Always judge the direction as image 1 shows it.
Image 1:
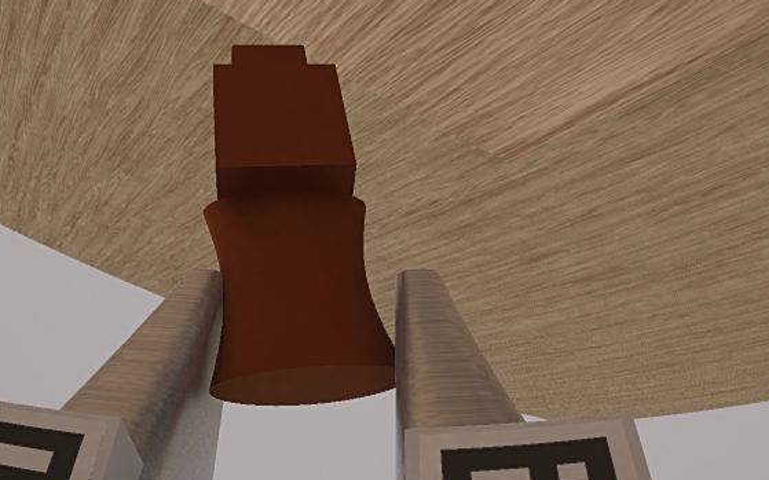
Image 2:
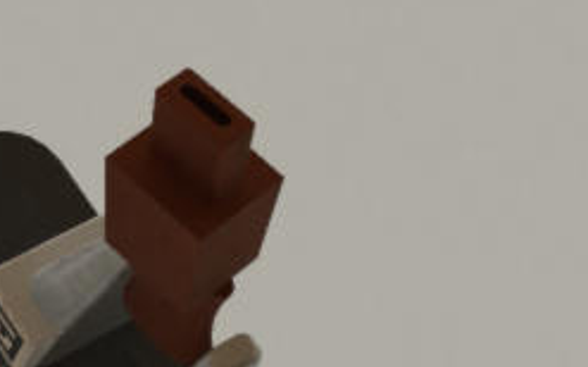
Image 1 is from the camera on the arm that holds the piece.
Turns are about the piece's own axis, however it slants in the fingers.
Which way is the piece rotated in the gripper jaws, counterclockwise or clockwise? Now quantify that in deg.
9° clockwise
